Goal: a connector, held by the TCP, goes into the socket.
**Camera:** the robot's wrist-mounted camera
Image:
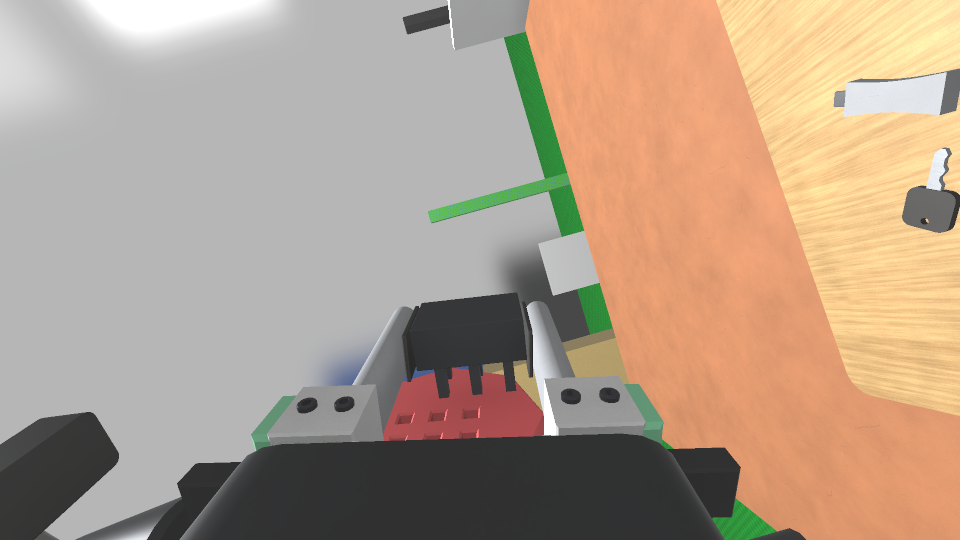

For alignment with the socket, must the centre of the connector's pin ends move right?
No
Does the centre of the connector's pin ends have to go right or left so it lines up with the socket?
Left
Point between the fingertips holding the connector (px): (471, 323)
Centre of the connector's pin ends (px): (478, 382)
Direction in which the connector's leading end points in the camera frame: [0.12, 0.95, 0.29]
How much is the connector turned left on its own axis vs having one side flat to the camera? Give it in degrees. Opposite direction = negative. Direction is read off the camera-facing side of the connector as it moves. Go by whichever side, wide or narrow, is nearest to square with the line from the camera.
6
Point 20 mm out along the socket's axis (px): (425, 375)
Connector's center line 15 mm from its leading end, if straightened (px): (472, 346)
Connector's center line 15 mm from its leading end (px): (472, 346)
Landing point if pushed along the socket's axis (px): (479, 395)
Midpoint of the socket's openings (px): (435, 426)
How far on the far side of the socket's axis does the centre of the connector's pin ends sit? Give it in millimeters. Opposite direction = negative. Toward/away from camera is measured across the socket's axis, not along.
12.6
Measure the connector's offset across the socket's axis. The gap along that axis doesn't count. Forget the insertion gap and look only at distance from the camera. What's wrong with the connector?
Too far from the camera.
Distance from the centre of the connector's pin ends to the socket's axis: 21.6 mm
